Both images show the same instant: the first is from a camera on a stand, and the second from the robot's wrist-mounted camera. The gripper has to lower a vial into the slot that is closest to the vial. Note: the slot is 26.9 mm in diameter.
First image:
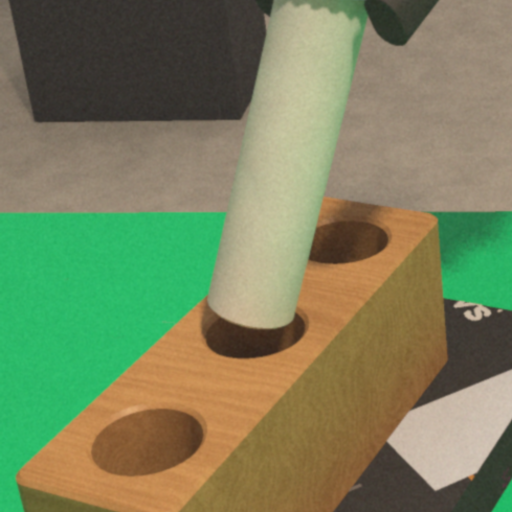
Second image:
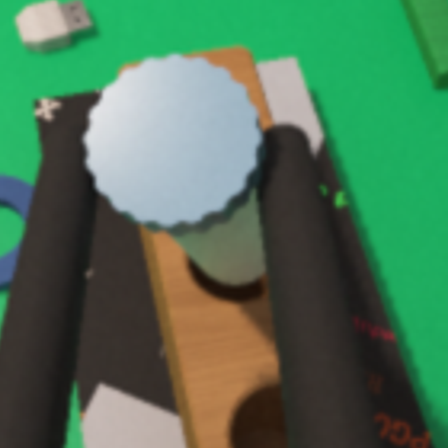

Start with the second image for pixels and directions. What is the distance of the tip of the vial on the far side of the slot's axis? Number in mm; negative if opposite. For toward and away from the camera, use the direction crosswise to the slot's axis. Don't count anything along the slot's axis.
1.0
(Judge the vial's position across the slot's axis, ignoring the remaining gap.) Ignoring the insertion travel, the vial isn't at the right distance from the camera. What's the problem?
It's too far from the camera.
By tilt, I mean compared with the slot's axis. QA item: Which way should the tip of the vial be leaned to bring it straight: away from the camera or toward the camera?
The tip should be leaned 19° toward the camera.
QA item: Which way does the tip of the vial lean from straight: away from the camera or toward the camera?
The tip leans 19° away from the camera.
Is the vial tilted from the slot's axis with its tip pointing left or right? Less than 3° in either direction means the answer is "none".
right
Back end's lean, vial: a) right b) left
b
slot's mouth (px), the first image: (254, 328)
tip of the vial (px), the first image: (250, 310)
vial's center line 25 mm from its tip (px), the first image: (270, 225)
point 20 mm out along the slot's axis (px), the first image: (245, 264)
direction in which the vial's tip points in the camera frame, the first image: [-0.25, 0.91, 0.33]
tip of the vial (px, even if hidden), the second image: (235, 242)
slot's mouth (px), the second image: (235, 256)
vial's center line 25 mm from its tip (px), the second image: (225, 225)
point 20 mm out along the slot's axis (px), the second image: (240, 222)
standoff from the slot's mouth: 6.3 mm
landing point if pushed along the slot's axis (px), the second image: (234, 252)
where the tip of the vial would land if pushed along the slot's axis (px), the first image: (253, 330)
